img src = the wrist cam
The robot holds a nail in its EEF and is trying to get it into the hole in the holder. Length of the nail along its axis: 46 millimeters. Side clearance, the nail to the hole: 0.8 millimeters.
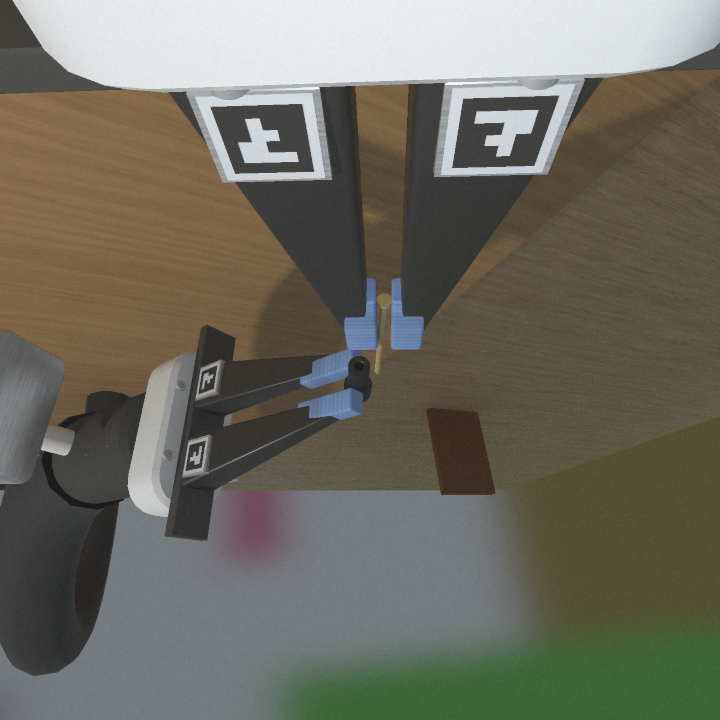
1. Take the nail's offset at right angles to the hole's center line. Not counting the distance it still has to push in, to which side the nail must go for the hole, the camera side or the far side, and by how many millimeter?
To the far side, 6 mm.
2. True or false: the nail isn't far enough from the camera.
True
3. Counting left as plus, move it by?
6 mm
